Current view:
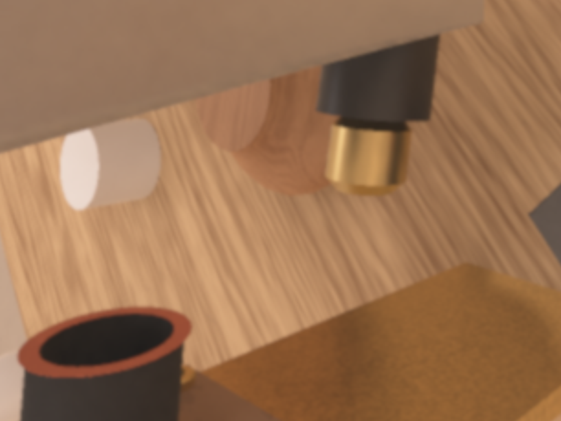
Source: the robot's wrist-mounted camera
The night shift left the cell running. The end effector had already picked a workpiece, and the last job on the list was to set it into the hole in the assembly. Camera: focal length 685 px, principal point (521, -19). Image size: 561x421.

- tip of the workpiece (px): (364, 189)
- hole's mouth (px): (109, 338)
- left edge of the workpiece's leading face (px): (336, 188)
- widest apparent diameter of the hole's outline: 137 px
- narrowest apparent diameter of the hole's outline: 48 px
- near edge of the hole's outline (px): (95, 366)
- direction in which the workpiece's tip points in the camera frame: [-0.10, 0.99, -0.12]
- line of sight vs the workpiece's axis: 79.1°
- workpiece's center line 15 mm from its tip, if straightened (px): (369, 109)
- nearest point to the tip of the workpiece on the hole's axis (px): (116, 248)

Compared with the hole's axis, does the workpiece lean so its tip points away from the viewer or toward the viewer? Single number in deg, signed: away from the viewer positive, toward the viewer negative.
-2.5

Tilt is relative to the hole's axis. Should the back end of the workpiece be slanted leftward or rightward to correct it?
It should be slanted leftward.

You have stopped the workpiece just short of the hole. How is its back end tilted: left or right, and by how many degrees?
Right, 4.1°

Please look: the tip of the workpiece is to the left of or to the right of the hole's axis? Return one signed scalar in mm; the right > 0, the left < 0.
36.0

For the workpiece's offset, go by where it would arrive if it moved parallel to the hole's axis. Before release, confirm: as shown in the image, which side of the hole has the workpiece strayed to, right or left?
Right

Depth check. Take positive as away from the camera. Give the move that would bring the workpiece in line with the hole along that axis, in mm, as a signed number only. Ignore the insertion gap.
-25.9
